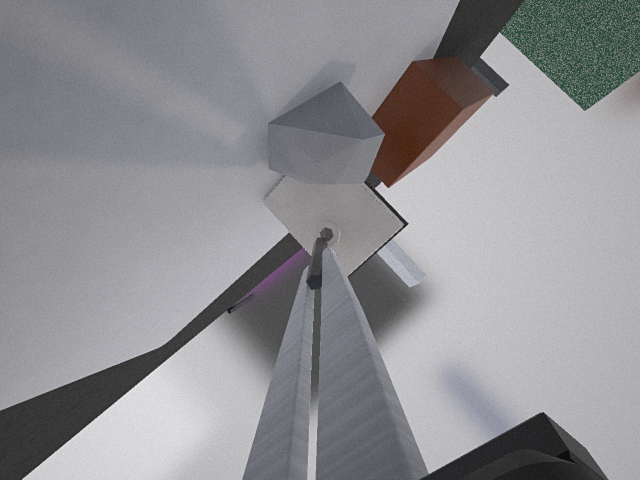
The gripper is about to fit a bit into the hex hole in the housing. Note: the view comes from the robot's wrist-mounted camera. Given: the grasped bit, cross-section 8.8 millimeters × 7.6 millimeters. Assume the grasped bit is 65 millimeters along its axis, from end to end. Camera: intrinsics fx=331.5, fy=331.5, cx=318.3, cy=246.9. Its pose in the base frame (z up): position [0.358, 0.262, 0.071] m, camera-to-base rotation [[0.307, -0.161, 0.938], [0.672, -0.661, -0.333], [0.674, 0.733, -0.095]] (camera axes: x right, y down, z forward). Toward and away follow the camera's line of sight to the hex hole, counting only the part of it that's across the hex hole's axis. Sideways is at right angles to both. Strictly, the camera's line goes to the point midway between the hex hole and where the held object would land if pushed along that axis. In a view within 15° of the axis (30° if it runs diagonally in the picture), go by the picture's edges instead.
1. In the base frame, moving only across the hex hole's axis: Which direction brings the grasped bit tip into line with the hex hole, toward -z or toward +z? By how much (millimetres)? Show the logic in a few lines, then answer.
Move toward the bottom of the picture ≈ -3.5 mm, along [0.00, -0.32, 0.95]
Move away from the viewer ≈ -5.3 mm, along [0.00, -0.95, -0.32]
z: -3.5 × 0.95 + -5.3 × -0.32 = -1.6 mm
=> 1.6 mm -z
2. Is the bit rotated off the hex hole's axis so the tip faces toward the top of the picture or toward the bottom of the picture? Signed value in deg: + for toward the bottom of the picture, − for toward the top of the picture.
-12
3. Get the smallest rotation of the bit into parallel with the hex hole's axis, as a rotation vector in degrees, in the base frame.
[0, -15, 6]
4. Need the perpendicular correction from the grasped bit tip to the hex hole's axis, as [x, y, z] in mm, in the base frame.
[0.0, 6.1, -1.6]
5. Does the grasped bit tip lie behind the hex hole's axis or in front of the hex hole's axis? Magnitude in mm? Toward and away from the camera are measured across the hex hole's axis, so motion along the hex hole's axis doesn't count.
5.3 mm behind
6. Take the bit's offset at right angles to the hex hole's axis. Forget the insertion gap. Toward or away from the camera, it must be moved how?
Toward the camera
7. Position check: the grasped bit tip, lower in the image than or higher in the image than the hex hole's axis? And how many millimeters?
3.5 mm lower
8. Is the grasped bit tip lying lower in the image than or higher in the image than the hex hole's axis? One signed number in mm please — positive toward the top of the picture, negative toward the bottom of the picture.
-3.5
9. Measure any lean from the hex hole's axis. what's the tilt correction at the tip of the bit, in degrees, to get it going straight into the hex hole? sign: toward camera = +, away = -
+11°
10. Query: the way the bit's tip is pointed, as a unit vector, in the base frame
[0.96, -0.11, -0.27]
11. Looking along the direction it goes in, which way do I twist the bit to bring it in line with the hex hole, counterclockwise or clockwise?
Twist it 15° clockwise.
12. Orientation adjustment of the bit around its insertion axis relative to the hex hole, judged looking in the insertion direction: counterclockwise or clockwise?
clockwise
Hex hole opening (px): [326, 234]
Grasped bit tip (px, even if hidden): [320, 243]
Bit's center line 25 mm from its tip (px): [319, 255]
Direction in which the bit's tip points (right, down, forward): [0.04, -0.28, 0.96]
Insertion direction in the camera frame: [0.31, -0.16, 0.94]
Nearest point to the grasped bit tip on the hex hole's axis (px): [325, 234]
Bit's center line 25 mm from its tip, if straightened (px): [307, 249]
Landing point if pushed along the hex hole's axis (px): [321, 242]
